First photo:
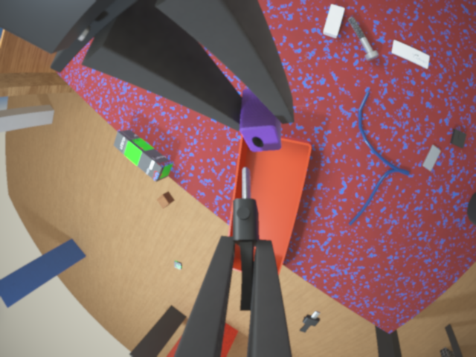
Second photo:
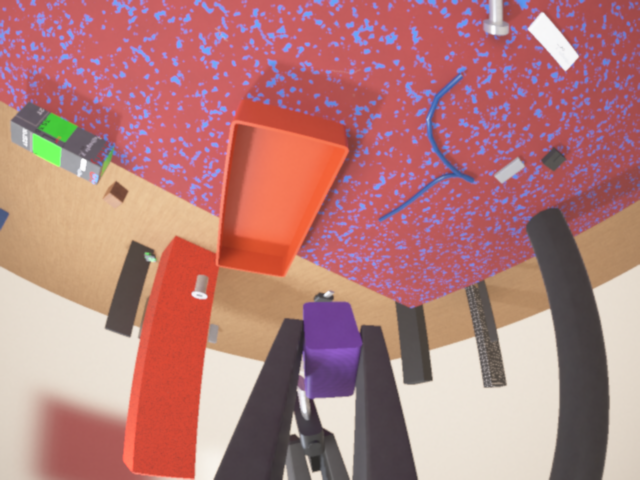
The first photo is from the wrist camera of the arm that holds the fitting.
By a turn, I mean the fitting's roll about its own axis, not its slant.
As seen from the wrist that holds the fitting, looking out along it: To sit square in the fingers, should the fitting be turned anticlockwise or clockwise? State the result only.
clockwise

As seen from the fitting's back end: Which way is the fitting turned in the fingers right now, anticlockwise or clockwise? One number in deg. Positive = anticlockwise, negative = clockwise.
7.3

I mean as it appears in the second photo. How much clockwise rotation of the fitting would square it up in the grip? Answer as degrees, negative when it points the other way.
-7.3

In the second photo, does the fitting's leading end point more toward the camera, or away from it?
toward

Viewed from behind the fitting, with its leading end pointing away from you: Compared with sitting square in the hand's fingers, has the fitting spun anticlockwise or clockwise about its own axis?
anticlockwise
